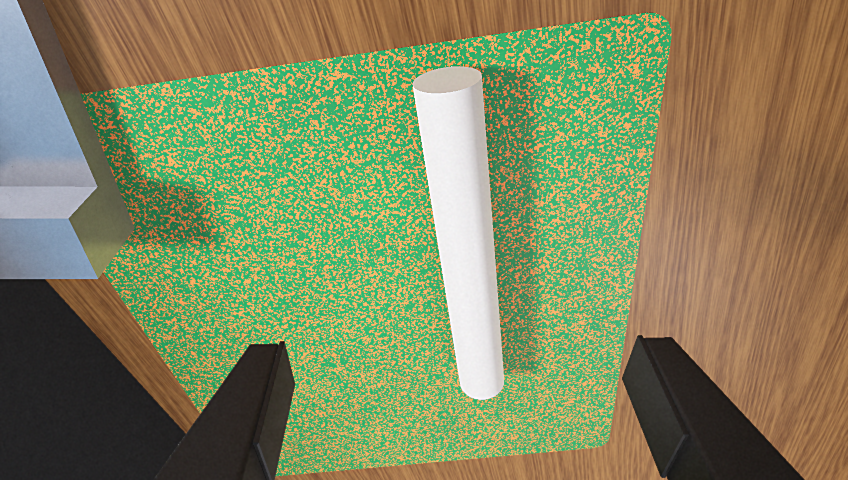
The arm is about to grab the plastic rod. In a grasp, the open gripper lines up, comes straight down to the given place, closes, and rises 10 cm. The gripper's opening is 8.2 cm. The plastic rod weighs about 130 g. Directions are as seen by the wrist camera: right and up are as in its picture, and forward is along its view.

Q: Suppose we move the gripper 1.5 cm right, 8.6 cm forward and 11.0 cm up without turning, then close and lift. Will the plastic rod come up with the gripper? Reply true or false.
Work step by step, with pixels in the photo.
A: Open fingertips: (381, 42) and (580, 40)
Their height above the table: 1.5 cm
Way in: clear.
Between the pads: nothing. They close 0.6 cm to the side of it.
Answer: false
